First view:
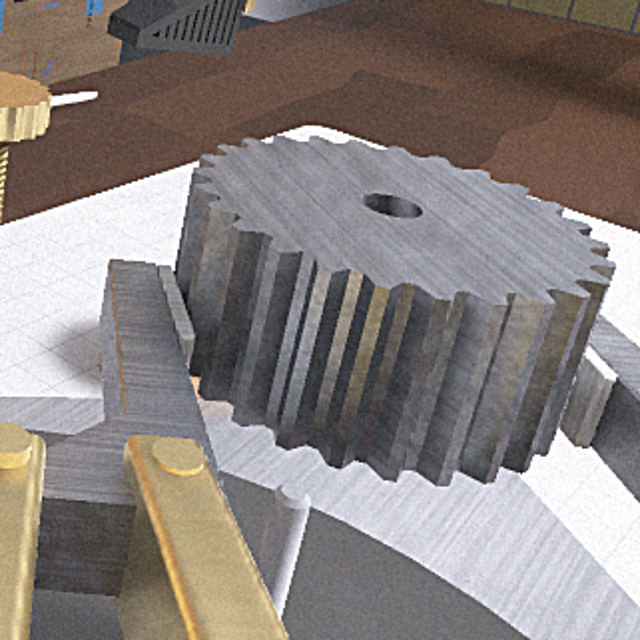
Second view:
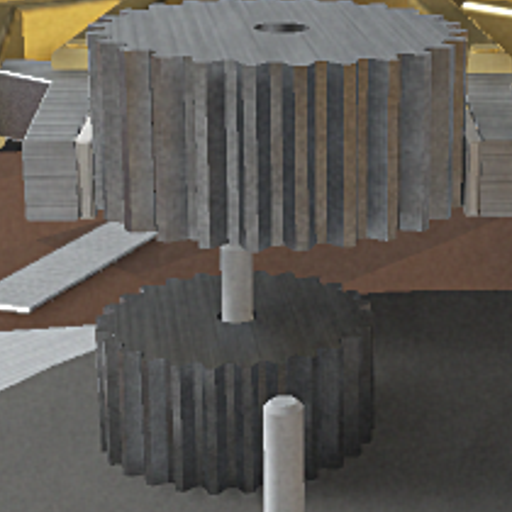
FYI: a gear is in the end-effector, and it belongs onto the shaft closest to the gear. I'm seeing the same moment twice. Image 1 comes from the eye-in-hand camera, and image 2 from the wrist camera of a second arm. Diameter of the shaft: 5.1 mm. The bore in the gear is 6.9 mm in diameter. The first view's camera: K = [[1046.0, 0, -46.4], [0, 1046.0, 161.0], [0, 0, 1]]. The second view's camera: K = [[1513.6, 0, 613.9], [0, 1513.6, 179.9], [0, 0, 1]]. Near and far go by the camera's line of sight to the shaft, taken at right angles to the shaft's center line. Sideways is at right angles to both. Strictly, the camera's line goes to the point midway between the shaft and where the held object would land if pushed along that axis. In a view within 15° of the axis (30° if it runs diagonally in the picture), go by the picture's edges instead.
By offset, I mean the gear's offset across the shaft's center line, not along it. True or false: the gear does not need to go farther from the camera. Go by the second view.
True
